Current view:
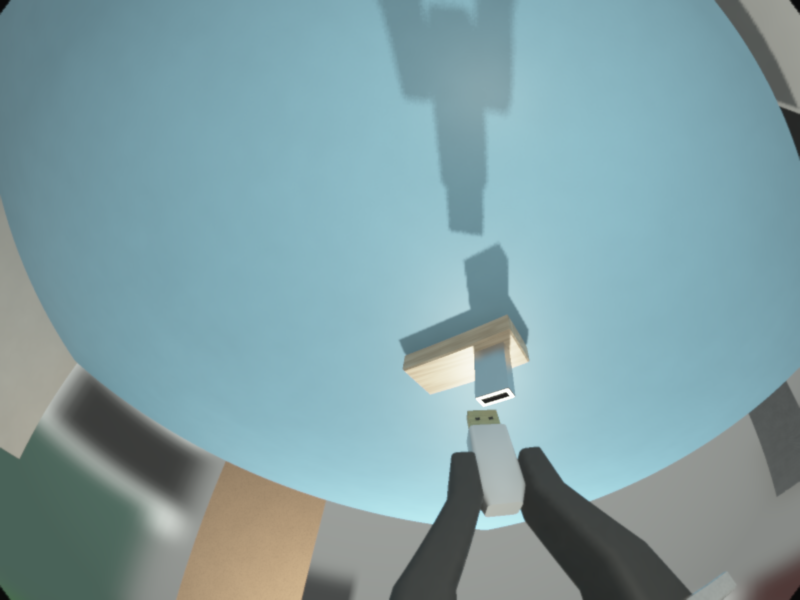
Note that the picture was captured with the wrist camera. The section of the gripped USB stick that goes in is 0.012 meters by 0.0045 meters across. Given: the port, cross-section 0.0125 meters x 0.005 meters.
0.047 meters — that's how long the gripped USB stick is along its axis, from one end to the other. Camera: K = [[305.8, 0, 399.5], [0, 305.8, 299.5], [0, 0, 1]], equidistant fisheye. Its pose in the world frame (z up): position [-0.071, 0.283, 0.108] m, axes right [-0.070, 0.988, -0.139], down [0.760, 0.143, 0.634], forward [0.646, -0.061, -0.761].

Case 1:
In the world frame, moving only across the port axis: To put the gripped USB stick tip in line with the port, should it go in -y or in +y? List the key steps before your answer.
Move right ≈ 6.1 mm, along [-0.31, 0.95, 0.00]
Move away from the camera ≈ 2.1 mm, along [0.95, 0.31, 0.00]
y: 6.1 × 0.95 + 2.1 × 0.31 = 6.4 mm
Final answer: +y

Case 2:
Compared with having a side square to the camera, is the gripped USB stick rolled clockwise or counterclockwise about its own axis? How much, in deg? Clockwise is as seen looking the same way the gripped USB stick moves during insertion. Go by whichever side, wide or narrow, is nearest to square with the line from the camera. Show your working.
Across its tip, its midline runs from (466, 414) to (495, 413)
Square to the camera, that would run from (466, 417) to (495, 409)
So it's rolled about 18° clockwise
Final answer: Clockwise, 18°

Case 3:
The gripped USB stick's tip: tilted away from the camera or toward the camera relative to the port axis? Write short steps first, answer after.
If it were straight, the gripped USB stick would be seen about 61° from end-on
It's seen about 41° from end-on
Its tail end leans 61 - 41 = 20° toward the camera, so its tip points away from the camera
Final answer: Away

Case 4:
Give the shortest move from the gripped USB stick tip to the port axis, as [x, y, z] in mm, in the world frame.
[0.1, 6.5, 0.0]

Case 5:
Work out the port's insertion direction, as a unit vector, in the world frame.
[0.00, 0.00, -1.00]

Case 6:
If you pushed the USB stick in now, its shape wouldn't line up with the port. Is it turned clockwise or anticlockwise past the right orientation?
It's turned clockwise past it.

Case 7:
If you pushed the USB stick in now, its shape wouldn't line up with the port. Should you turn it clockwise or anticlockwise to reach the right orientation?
Turn it anticlockwise.

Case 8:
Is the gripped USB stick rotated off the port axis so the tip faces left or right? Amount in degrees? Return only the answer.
Left, 9°

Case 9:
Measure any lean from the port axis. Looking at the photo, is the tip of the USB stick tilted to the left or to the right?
To the left.

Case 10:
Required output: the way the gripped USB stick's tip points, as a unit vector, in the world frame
[0.37, -0.04, -0.93]

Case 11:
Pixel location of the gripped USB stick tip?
(481, 413)

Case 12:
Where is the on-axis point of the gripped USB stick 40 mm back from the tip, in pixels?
(499, 492)

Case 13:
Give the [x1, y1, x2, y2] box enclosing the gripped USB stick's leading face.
[466, 408, 496, 418]

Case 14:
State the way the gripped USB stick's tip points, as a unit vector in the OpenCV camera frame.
[0.06, -0.31, 0.95]

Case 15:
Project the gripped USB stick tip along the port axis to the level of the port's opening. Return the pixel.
(480, 396)

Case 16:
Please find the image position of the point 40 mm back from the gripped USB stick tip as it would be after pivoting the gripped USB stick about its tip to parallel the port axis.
(480, 510)
